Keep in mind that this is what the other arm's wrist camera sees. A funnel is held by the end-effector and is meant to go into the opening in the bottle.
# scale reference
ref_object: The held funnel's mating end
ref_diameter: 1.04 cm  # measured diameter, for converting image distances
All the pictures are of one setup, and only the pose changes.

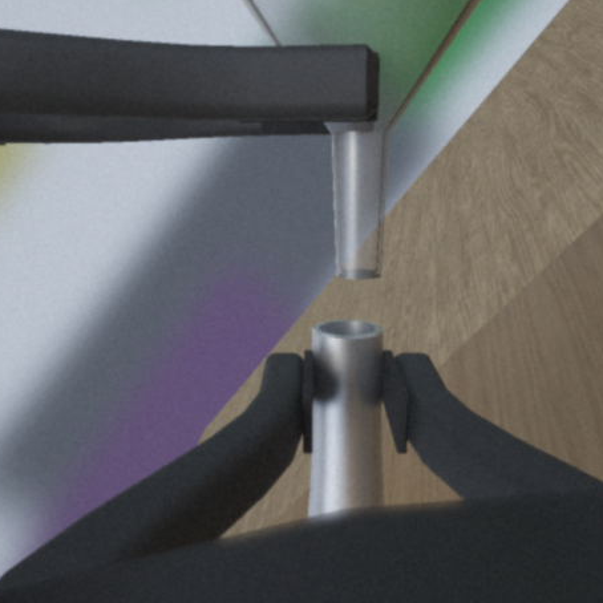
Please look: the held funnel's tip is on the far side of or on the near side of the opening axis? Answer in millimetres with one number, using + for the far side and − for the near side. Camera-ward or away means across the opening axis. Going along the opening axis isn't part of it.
-3.3

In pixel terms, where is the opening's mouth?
(347, 327)

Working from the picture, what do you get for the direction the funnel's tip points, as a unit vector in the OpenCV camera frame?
[0.00, 0.99, 0.17]

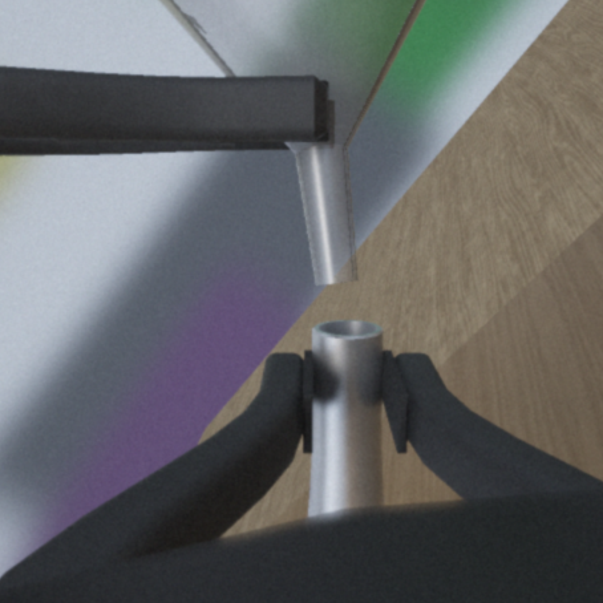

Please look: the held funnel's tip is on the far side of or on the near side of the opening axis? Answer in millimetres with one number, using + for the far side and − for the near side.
+1.3

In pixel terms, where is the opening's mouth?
(347, 327)

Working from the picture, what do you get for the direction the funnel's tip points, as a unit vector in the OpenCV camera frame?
[0.12, 0.99, 0.00]

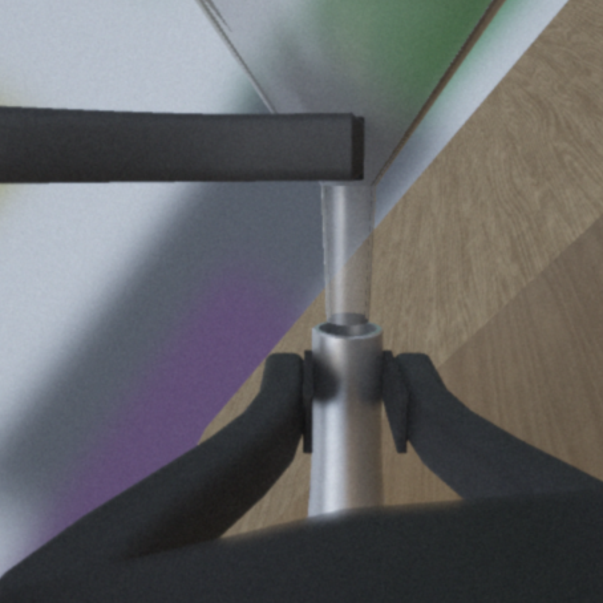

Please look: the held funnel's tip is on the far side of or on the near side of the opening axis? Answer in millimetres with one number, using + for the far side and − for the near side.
0.0

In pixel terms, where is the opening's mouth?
(347, 327)

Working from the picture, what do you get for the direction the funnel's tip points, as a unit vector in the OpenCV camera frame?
[0.00, 0.99, 0.17]

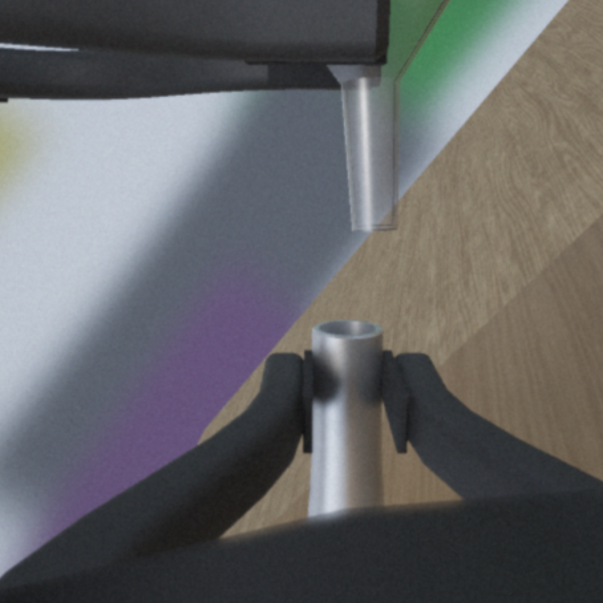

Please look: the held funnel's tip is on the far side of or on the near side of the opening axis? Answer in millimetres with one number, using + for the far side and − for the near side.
-4.3

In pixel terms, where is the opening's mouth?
(347, 327)

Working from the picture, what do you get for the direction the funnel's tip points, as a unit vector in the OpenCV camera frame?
[0.05, 0.99, 0.14]

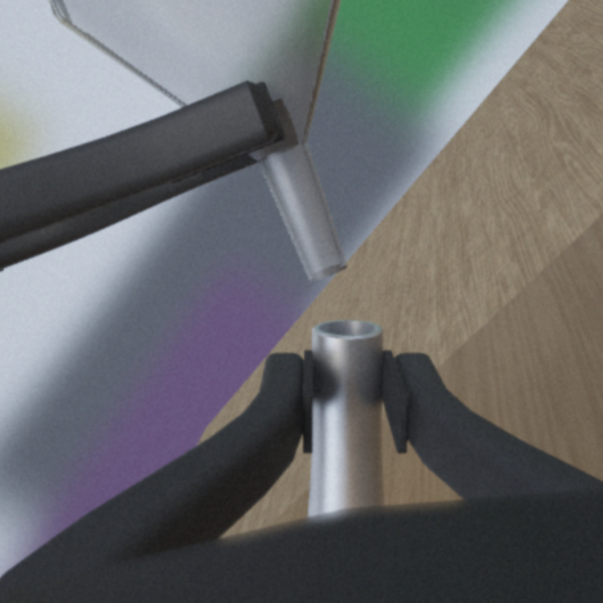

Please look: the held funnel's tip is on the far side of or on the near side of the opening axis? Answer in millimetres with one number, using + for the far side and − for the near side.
+6.4

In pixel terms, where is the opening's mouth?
(347, 327)

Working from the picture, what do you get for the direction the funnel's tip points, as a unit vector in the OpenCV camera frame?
[0.35, 0.92, 0.14]
